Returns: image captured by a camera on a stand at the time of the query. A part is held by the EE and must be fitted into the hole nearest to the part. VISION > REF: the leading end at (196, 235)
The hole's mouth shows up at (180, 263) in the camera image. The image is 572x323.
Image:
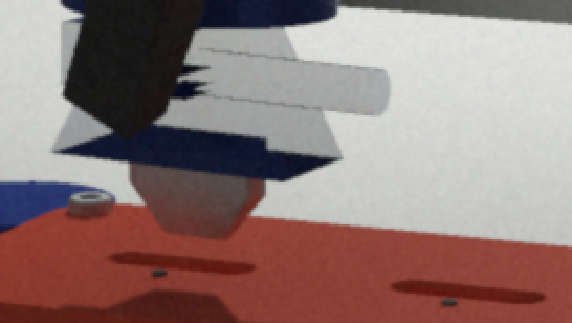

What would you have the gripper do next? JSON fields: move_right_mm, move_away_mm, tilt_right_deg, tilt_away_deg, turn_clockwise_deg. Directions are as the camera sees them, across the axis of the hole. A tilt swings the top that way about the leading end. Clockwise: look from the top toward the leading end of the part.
{"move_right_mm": -2.2, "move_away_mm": 5.6, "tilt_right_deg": -2, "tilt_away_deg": -2, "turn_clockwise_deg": -1}
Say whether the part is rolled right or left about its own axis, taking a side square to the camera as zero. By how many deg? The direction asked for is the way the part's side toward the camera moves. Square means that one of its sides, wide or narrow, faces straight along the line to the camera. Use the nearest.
Left, 27 degrees
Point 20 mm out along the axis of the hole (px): (175, 112)
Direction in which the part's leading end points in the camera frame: [-0.05, 0.97, 0.25]
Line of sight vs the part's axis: 77 degrees
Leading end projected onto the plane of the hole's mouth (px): (197, 273)
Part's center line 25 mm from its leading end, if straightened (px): (190, 43)
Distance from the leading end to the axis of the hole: 6.0 mm
